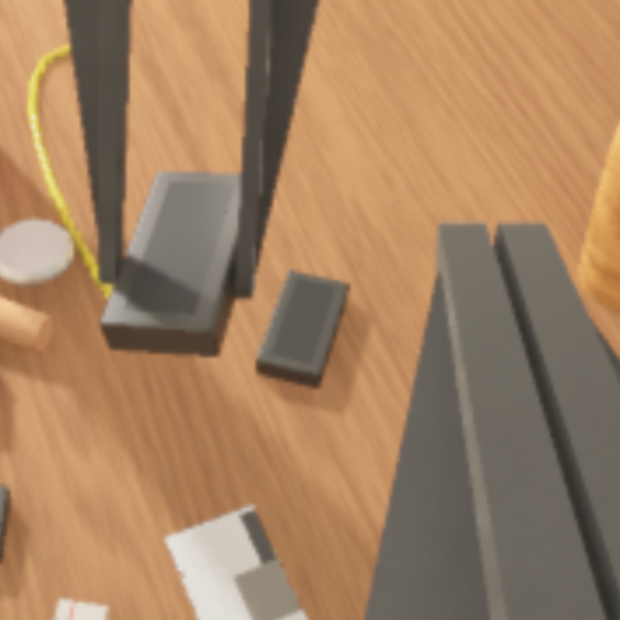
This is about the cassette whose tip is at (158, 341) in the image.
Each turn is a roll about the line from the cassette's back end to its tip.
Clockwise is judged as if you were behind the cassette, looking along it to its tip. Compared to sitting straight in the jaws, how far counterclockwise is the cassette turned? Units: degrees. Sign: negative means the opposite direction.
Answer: -9
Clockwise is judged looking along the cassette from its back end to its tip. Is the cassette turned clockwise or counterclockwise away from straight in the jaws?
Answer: clockwise
